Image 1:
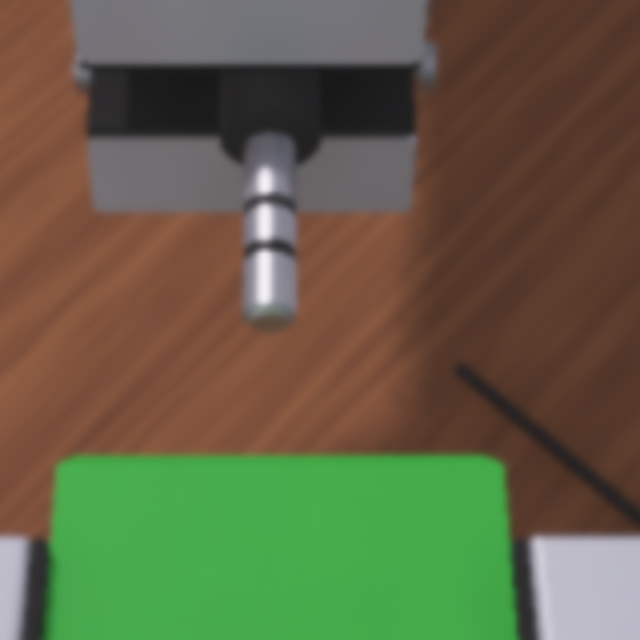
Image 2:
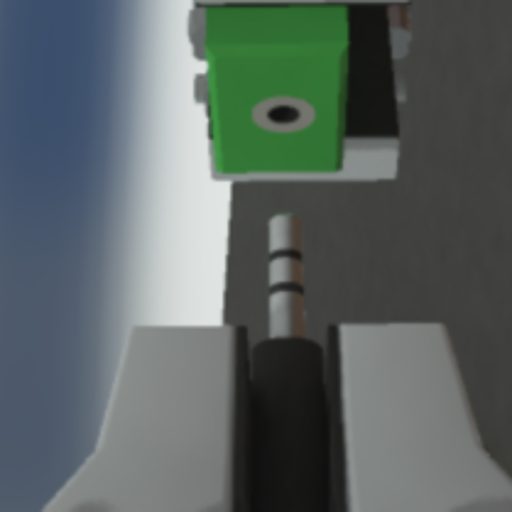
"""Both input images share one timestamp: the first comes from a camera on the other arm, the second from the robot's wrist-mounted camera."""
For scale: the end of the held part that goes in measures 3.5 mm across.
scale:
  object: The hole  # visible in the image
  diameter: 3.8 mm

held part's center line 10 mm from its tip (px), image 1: [270, 190]
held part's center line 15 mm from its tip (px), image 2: [287, 363]
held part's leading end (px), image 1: [269, 323]
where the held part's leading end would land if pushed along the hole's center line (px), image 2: [283, 114]
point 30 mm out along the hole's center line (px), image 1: [270, 102]
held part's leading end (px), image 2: [285, 218]
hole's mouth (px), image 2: [283, 114]
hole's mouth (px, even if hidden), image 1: [268, 514]
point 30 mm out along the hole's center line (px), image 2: [288, 387]
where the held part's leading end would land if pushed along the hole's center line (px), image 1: [268, 514]
